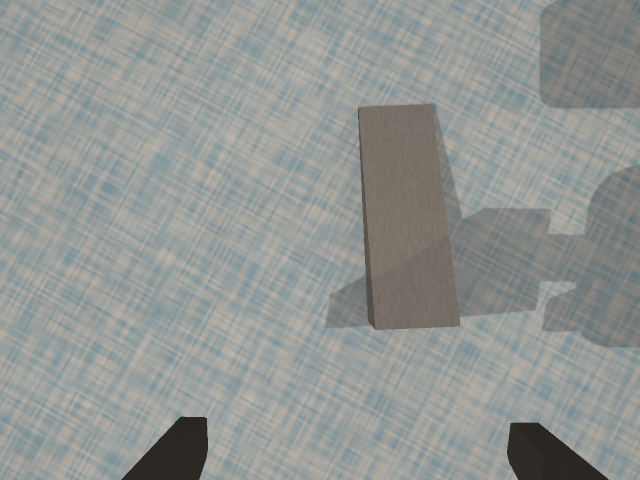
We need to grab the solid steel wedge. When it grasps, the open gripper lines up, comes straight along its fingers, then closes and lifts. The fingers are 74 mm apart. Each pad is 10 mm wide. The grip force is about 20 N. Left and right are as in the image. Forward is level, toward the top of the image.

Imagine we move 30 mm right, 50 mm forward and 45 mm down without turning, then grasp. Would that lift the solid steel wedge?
Yes

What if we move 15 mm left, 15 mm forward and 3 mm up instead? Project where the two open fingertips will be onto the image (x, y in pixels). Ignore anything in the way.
(141, 374) and (449, 379)

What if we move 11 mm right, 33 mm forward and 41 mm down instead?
(273, 288) and (485, 291)

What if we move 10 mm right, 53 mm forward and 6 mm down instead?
(254, 222) and (531, 227)

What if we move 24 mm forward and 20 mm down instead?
(226, 323) and (476, 327)
